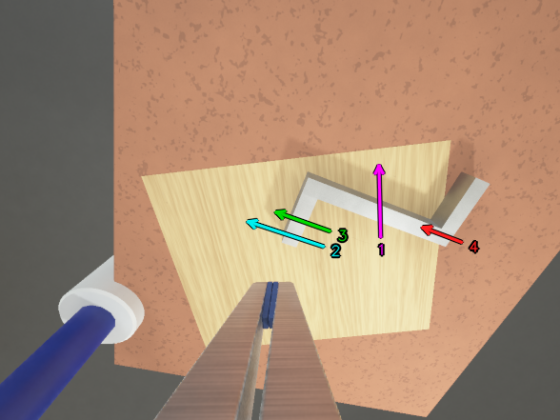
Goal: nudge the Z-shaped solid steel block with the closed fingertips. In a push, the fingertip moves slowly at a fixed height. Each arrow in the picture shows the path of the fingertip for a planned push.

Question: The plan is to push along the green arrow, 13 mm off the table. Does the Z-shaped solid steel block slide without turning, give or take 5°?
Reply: No.
